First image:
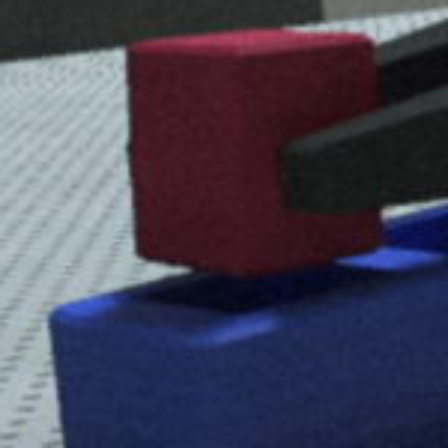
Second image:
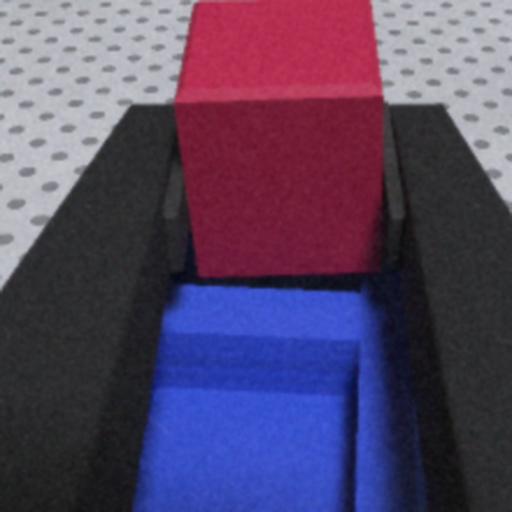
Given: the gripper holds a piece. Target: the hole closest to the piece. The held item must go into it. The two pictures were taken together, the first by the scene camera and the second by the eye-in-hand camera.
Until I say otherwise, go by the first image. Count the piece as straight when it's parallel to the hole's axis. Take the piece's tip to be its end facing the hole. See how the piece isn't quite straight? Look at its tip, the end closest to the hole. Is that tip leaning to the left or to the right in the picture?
Left

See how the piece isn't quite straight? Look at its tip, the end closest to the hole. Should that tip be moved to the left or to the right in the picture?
Right

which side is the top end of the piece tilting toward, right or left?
right

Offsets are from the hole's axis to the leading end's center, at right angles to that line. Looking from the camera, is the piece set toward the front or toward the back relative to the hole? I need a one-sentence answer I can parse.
It is set toward the back.

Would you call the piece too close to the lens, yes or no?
No
